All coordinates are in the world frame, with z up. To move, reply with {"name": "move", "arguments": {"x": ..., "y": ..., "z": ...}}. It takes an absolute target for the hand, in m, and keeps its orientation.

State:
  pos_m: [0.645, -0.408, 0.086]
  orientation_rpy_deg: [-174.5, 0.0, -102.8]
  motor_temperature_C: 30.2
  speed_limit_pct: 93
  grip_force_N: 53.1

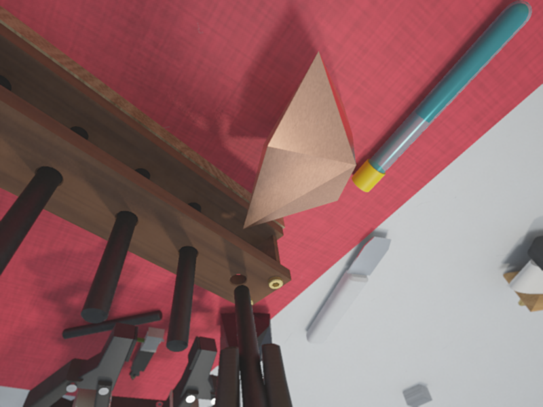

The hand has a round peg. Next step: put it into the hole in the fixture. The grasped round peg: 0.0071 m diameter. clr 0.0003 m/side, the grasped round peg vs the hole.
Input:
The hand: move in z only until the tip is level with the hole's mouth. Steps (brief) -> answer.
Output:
Now at [0.645, -0.408, 0.086]
Move by [0.000, 0.000, -0.005]
x: 0.645 + 0.000 = 0.645
y: -0.408 + 0.000 = -0.408
z: 0.086 - 0.005 = 0.081
Answer: {"name": "move", "arguments": {"x": 0.645, "y": -0.408, "z": 0.081}}
